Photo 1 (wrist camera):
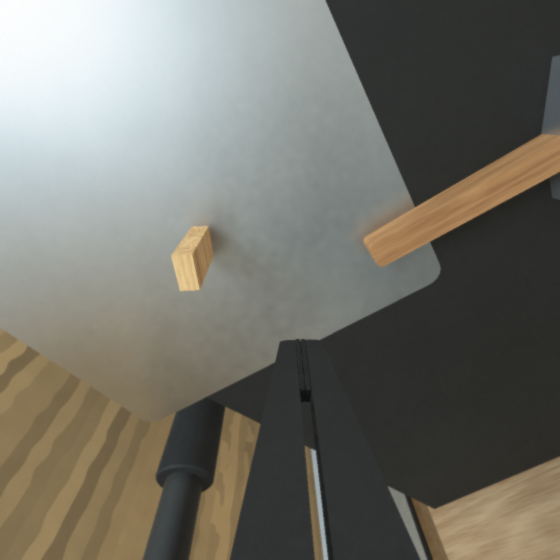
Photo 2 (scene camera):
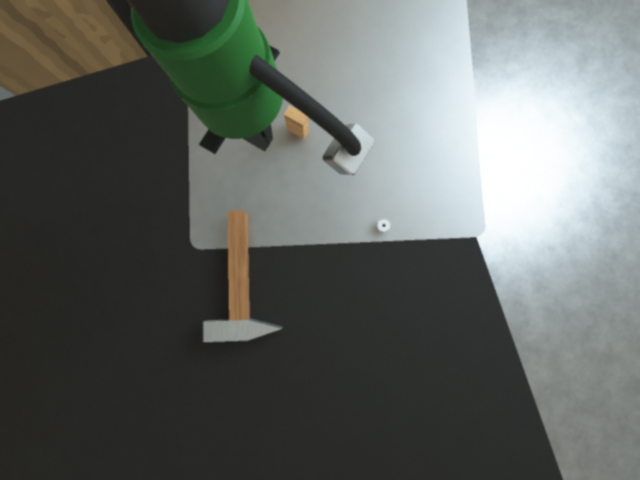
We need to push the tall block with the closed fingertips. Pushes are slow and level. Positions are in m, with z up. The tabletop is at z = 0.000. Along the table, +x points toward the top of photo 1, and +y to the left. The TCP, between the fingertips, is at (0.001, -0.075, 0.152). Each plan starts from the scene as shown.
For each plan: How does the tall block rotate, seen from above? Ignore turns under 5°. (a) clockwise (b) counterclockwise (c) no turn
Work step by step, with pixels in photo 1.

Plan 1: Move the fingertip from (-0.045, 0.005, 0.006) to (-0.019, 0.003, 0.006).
Center of mass: (195, 255)
Path: (203, 276) to (202, 252)
The line of the push goes through the center of mass.
That leaves almost no lever to turn it.
Answer: c

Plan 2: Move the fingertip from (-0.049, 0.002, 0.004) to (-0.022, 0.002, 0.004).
Center of mass: (195, 255)
Path: (207, 279) to (203, 254)
The line of the push goes through the center of mass.
That leaves almost no lever to turn it.
Answer: c
